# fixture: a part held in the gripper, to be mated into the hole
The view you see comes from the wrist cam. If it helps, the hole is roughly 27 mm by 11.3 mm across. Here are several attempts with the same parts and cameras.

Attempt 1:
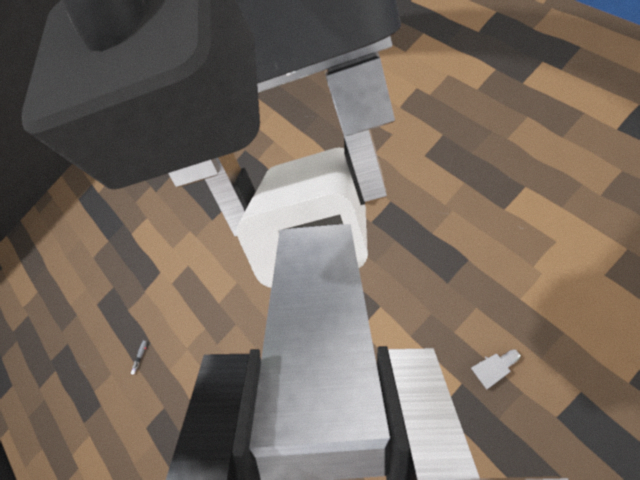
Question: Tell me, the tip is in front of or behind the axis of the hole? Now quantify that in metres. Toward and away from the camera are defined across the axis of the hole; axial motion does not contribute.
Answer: in front, 0.005 m
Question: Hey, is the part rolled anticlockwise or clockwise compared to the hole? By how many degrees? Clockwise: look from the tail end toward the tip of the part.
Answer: clockwise, 13 degrees
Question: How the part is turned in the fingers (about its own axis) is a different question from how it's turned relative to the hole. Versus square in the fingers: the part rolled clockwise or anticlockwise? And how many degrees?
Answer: anticlockwise, 4 degrees
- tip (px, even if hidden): (316,238)
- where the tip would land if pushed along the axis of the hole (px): (318,225)
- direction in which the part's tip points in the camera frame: [-0.02, -0.48, 0.88]
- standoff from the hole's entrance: 0.011 m

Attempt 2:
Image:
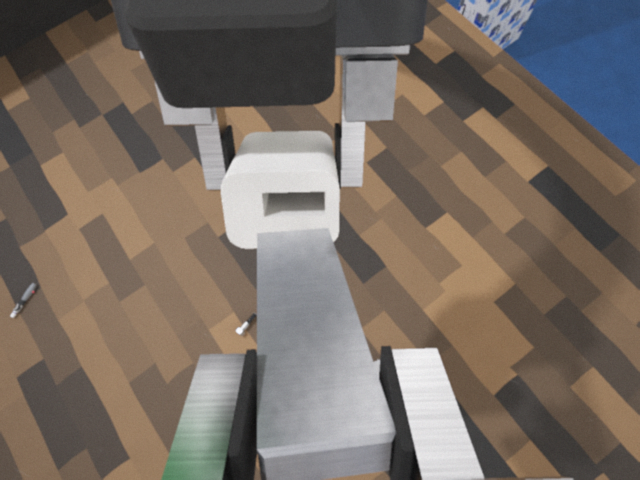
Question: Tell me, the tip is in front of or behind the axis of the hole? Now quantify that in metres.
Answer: behind, 0.004 m
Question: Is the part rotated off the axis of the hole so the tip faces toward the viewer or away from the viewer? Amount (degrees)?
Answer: away, 2 degrees
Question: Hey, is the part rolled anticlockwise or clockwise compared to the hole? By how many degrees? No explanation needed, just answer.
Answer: 0 degrees
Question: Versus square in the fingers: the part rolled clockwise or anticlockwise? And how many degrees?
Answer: 0 degrees
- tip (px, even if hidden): (293,241)
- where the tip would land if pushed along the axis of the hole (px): (295,213)
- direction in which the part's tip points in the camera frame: [-0.13, -0.46, 0.88]
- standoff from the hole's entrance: 0.025 m

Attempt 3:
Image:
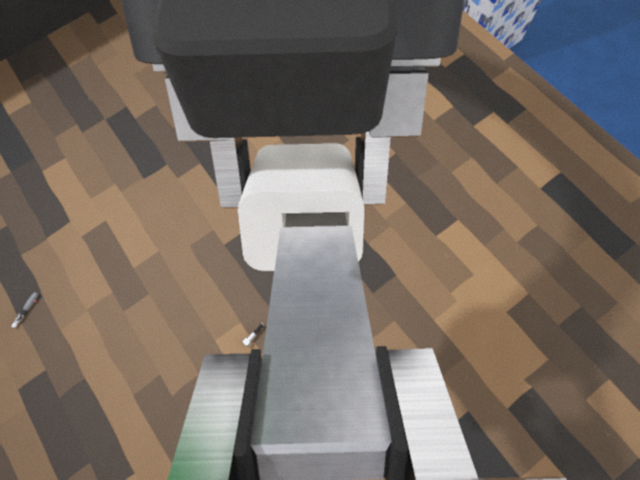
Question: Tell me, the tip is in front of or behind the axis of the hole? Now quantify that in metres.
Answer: 0.000 m
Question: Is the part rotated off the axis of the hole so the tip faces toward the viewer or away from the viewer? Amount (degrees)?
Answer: 0 degrees
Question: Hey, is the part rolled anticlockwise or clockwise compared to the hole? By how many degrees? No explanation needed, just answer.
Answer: 0 degrees
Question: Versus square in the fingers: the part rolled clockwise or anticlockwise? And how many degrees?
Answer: 0 degrees
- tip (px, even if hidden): (316,238)
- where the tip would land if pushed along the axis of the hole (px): (315,225)
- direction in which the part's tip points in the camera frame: [-0.02, -0.48, 0.88]
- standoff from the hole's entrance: 0.011 m

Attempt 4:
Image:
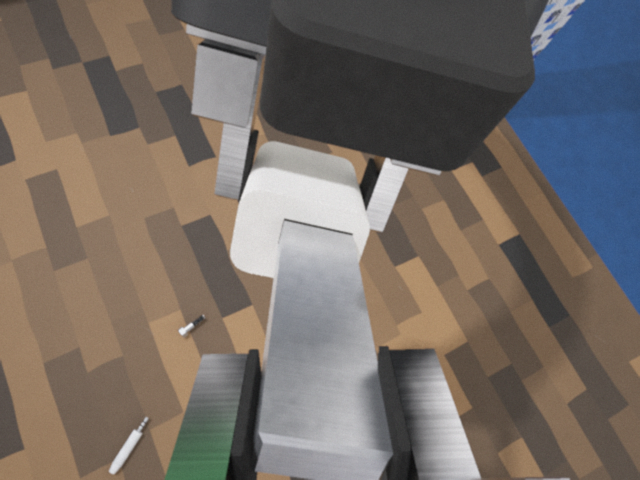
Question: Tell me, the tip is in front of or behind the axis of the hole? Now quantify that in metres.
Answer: 0.000 m
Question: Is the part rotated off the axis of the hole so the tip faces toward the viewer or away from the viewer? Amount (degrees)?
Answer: 0 degrees
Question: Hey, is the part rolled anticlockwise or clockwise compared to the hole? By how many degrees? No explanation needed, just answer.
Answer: 0 degrees
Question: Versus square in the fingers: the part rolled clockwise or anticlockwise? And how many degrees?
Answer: clockwise, 15 degrees
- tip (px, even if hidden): (315,239)
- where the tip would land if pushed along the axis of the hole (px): (315,239)
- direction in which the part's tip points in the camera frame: [-0.02, -0.48, 0.88]
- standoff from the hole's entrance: 0.000 m

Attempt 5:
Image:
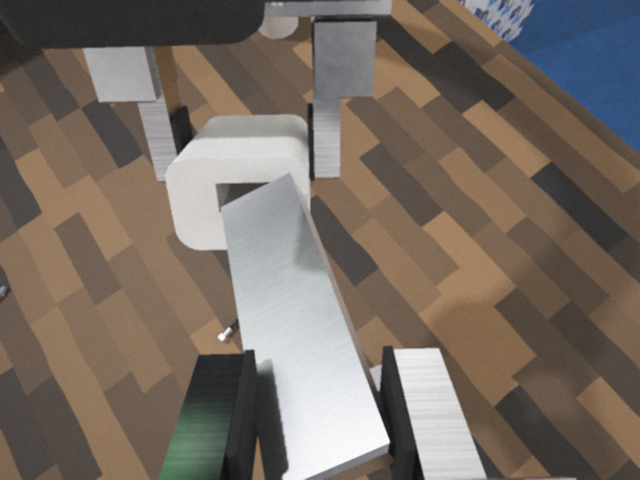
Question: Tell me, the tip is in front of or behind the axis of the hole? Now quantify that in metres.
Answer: in front, 0.002 m
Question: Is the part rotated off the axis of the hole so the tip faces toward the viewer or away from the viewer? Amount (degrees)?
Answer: toward, 11 degrees
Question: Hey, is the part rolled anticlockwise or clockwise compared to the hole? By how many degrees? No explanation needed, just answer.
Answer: anticlockwise, 23 degrees
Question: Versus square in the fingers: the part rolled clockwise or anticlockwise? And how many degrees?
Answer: anticlockwise, 21 degrees
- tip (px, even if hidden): (261,198)
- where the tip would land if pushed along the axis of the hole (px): (263,194)
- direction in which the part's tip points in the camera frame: [-0.26, -0.69, 0.68]
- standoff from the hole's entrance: 0.004 m

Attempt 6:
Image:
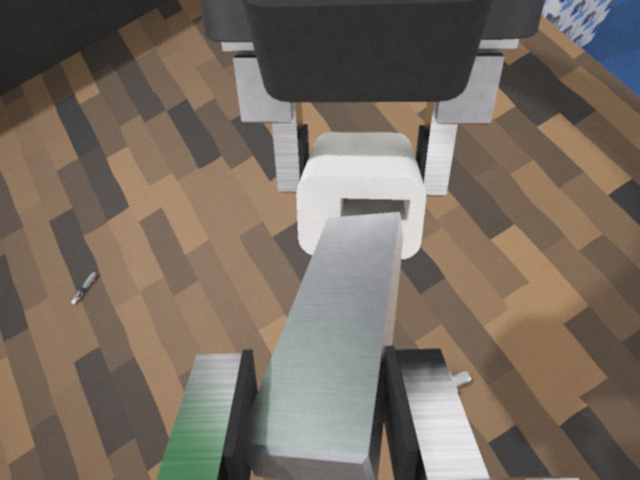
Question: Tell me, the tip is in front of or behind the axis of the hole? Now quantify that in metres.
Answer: 0.000 m
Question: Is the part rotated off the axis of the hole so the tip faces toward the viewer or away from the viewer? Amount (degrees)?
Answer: toward, 5 degrees
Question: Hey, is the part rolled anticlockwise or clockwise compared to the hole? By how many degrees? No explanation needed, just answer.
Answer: anticlockwise, 11 degrees
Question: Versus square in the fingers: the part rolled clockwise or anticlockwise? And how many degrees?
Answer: anticlockwise, 12 degrees
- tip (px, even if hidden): (365,226)
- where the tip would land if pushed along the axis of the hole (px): (365,213)
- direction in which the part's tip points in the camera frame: [0.22, -0.55, 0.81]
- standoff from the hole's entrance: 0.012 m

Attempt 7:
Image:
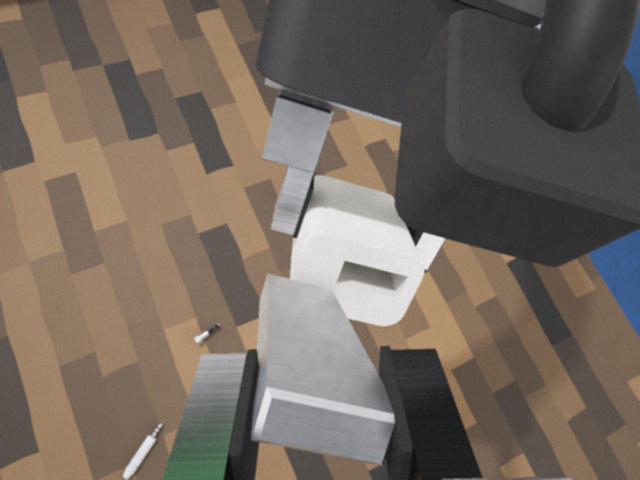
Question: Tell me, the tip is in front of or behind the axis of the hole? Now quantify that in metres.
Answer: behind, 0.002 m
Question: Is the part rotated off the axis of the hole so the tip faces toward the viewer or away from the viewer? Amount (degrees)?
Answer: away, 19 degrees
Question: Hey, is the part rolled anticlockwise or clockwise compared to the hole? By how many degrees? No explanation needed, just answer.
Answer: clockwise, 1 degree
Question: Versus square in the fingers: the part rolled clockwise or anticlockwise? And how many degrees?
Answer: clockwise, 18 degrees
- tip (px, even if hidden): (296,294)
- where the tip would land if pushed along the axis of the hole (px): (296,289)
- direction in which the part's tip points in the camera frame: [-0.12, -0.16, 0.98]
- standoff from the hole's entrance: 0.003 m

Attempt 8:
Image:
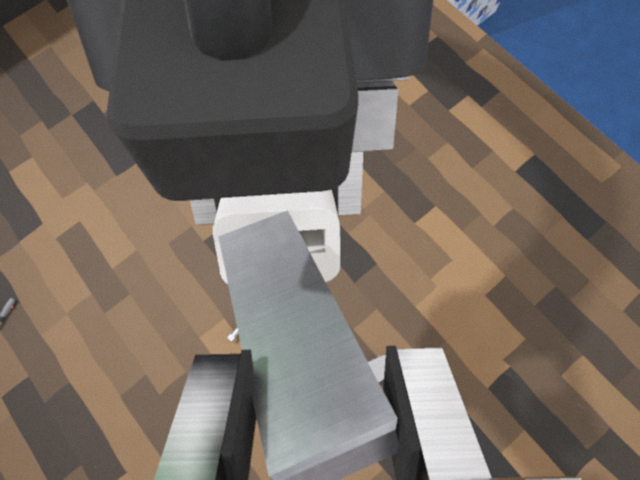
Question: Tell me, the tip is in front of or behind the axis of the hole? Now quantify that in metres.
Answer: in front, 0.010 m
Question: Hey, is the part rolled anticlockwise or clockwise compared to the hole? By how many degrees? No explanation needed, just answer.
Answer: anticlockwise, 12 degrees
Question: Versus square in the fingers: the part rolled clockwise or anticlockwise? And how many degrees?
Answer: anticlockwise, 13 degrees
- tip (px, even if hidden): (257,233)
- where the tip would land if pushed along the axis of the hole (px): (258,221)
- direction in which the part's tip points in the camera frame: [-0.30, -0.51, 0.81]
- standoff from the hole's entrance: 0.009 m
